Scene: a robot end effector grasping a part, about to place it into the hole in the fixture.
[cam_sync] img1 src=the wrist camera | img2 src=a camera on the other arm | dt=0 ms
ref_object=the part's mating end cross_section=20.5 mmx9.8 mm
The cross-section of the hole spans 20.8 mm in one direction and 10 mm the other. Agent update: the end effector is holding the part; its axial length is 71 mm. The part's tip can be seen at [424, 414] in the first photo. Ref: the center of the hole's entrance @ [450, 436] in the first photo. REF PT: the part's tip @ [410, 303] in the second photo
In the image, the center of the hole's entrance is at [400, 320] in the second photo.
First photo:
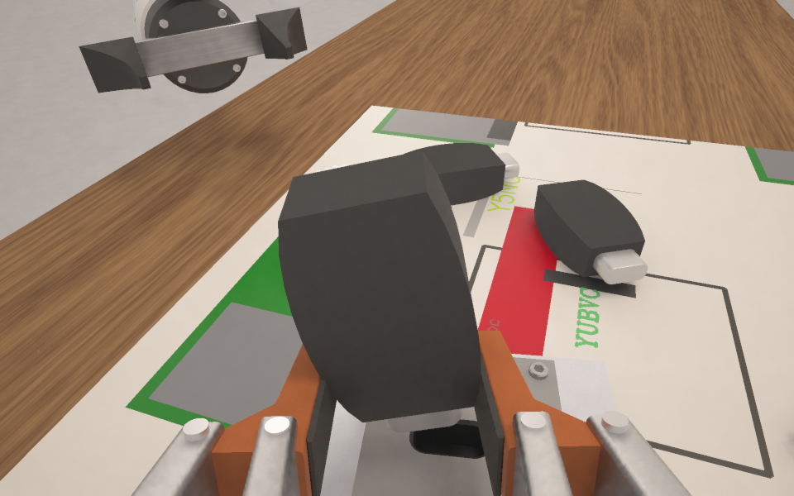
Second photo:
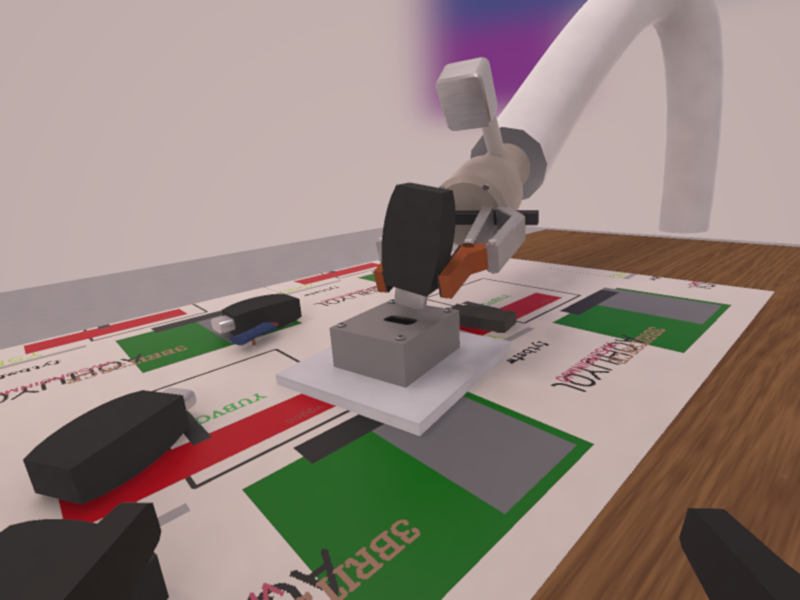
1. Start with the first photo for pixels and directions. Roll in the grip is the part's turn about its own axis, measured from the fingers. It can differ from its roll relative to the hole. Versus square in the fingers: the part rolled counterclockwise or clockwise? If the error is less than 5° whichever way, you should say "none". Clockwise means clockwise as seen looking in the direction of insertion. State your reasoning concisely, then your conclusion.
Across its tip, its midline runs from [389, 419] to [460, 409]
Square in the fingers, that would run from [389, 419] to [460, 409]
So it's rolled about 0°
=> none
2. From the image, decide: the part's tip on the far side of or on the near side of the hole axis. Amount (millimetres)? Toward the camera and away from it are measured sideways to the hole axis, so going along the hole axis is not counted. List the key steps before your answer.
The first photo: tip at [424, 414], hole at [450, 436]
The second photo: tip at [410, 303], hole at [400, 320]
Let g be the gap along the axis, d the offset away from the first photo's camera, and s the offset to the right in the first photo
s ≈ -7.2 mm
In the first photo it looks 4.8 mm out along the axis: 0.55 g + 0.83 d + 0.04 s = 4.8
In the second photo it looks 9.6 mm out along the axis: 0.94 g - 0.27 d + 0.19 s = 9.6
Solving: g = 11.3 mm, d = -1.3 mm
=> 1.3 mm to the near side
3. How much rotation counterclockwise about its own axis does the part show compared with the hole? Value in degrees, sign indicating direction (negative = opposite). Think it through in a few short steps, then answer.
Across its tip, its midline runs from [389, 419] to [460, 409]
Matched to the hole, that would run from [389, 415] to [461, 413]
So it's rolled about 8° counterclockwise
=> 8
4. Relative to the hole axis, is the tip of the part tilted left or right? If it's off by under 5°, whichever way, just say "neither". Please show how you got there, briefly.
Tip at [424, 414]
50 mm back along its center line: [380, 270]
If it were straight, that would be at [427, 269]
The difference has a component of 46.7 px left
At about 4.72 px/mm, that's 46.7 / 4.72 = 9.9 mm
Its top leans asin(9.9 / 50) = 11° that way, so its tip points right
=> right
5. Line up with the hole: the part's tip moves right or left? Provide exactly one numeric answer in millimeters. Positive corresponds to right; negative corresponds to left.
7.2
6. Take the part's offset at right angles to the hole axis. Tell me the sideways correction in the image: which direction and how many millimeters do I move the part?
Right, 7.2 mm
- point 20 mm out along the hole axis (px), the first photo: [453, 391]
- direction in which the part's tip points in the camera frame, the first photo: [0.22, 0.79, 0.57]
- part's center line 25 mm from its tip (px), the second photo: [414, 266]
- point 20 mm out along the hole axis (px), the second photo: [398, 289]
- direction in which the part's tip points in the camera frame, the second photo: [-0.10, 0.91, 0.40]
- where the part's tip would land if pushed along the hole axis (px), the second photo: [410, 321]
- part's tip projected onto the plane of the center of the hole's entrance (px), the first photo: [424, 438]
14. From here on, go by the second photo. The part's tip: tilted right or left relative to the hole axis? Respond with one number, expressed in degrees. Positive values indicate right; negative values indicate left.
-9
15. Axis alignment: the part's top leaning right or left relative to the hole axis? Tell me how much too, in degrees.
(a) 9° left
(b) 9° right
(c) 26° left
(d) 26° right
b
